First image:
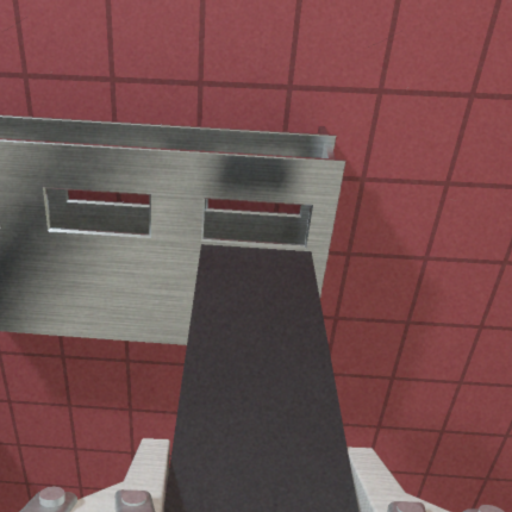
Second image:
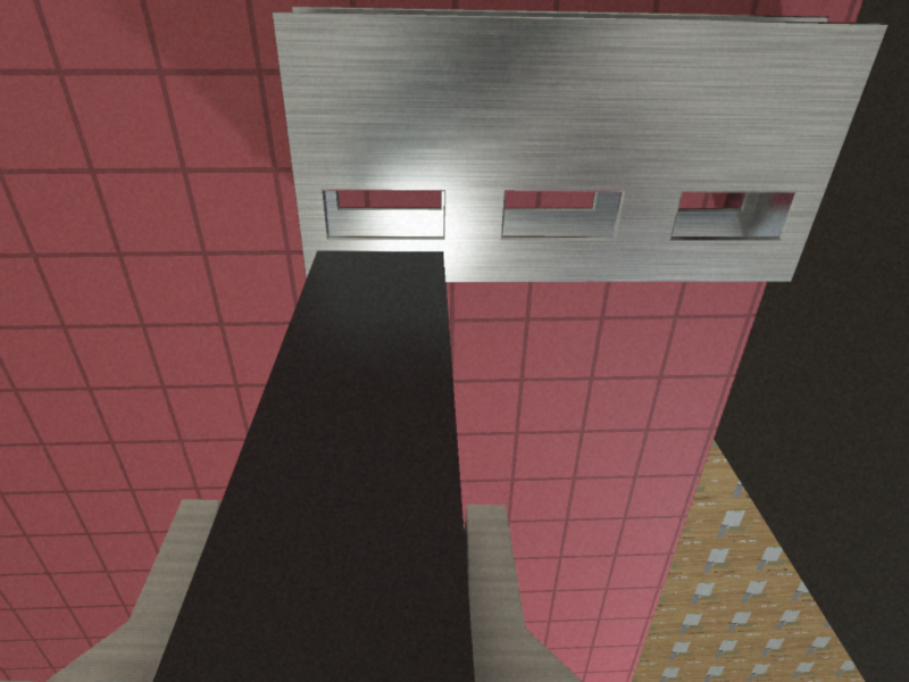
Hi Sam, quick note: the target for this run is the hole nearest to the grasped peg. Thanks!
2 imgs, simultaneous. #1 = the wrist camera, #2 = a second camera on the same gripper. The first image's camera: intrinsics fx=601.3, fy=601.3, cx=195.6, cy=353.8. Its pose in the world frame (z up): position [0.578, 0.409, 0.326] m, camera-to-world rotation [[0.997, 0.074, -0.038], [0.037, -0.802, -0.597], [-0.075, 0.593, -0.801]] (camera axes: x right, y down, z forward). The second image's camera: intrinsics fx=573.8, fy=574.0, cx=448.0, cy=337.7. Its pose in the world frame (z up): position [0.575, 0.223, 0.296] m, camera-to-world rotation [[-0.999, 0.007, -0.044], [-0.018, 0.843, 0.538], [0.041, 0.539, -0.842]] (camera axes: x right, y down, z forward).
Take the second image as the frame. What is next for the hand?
Move the grasped peg 2.4 mm closer to the camera. Then push it straight in.
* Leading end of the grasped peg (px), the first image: (254, 265)
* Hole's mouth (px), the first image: (255, 223)
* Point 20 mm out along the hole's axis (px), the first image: (255, 244)
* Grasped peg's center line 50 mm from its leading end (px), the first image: (255, 344)
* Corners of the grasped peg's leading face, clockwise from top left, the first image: (201, 244), (311, 251), (305, 285), (199, 278)
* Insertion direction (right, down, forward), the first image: [0.07, -0.59, 0.80]
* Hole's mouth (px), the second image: (385, 215)
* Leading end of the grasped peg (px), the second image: (381, 270)
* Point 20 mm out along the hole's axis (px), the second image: (382, 235)
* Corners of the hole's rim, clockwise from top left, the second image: (324, 191), (443, 191), (443, 238), (329, 238)
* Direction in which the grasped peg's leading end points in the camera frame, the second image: [-0.04, -0.54, 0.84]
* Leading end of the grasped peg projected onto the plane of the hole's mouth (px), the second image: (388, 222)
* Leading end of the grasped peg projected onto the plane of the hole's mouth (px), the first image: (254, 217)
